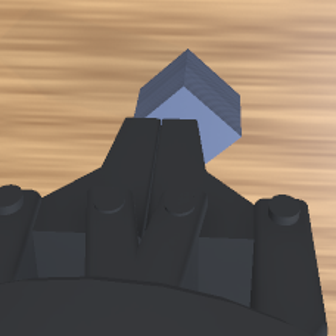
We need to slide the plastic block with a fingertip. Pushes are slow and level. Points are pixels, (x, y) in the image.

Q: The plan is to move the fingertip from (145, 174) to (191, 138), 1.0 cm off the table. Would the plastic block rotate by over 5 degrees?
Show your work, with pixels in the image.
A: In the image, it goes mostly right.
The center of mass is at (188, 111).
The push's line passes below the center of mass.
Pushing right, below the center of mass, turns it counterclockwise.
Answer: Yes.
